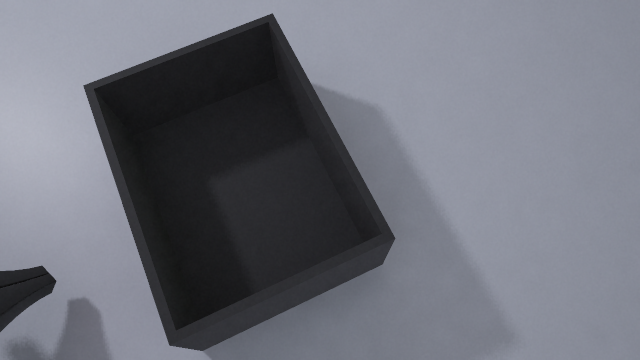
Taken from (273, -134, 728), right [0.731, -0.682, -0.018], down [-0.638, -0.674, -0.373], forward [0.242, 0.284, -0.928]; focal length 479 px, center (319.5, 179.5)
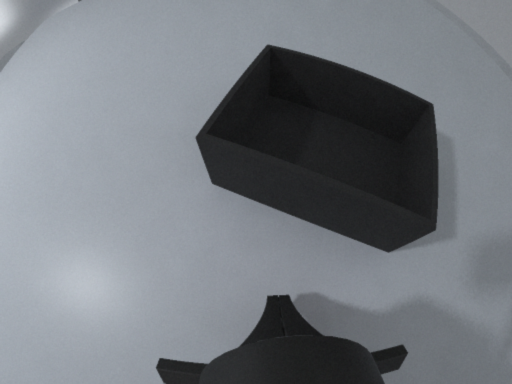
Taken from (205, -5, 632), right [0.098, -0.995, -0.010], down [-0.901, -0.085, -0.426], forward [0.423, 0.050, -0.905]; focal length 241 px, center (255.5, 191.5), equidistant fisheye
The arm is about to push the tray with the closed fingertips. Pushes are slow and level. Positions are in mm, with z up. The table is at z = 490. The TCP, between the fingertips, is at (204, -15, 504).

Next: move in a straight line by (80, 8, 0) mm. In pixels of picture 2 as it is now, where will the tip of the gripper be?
(273, 163)

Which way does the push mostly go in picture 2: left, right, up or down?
up

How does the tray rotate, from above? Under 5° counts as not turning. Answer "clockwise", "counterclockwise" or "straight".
clockwise

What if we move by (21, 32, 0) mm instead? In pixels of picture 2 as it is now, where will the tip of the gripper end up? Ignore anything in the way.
(220, 254)

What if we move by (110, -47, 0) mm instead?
(352, 136)
